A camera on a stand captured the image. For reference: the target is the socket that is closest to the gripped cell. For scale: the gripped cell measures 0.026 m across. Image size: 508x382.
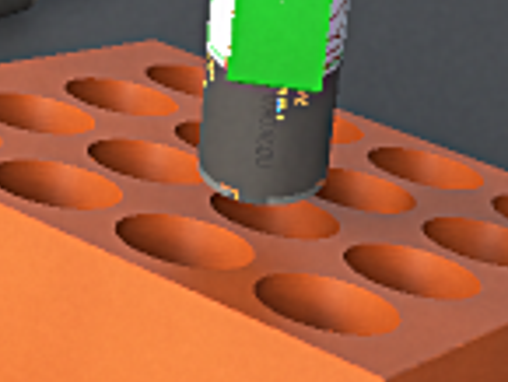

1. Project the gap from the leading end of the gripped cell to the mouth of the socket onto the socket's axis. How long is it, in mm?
8.6 mm

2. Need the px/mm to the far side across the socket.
1.6

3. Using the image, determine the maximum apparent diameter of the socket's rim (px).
133 px

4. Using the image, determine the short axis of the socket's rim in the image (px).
42 px

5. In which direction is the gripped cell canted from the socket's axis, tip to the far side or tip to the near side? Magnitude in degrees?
far side, 17°

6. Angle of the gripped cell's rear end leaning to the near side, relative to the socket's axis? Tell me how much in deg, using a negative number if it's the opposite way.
17

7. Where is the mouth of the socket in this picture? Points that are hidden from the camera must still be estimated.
(274, 213)

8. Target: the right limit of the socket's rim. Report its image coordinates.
(340, 228)

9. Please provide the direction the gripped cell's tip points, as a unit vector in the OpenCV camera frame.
[-0.05, 0.88, 0.47]

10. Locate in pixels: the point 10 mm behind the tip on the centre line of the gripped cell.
(266, 126)

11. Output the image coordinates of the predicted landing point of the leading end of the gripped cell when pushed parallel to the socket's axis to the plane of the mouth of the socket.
(253, 209)

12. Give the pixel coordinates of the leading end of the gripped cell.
(261, 168)

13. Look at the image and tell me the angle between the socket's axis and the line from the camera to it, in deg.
72°

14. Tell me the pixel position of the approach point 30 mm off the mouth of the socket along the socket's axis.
(305, 71)

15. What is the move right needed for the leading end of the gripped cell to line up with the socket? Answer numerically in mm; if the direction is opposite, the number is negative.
4.4

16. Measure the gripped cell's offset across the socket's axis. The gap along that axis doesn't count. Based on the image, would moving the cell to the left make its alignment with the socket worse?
Yes
